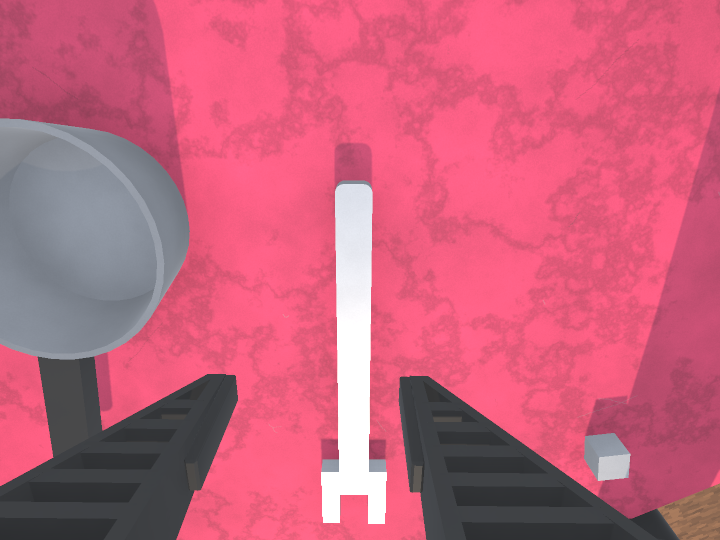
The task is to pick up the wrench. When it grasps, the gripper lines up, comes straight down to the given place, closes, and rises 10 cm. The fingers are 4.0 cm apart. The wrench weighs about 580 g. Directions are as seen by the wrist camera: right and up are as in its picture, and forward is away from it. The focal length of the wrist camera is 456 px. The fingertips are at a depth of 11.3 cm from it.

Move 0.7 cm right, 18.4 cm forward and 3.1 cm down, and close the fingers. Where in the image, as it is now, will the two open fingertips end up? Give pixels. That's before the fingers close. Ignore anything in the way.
(324, 361) and (386, 362)

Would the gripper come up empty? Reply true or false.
false

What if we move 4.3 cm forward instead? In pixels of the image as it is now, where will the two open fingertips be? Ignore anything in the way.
(271, 354) and (388, 355)

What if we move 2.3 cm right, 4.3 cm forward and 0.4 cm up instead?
(338, 341) and (455, 343)

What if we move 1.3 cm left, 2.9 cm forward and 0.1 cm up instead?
(220, 360) and (348, 361)
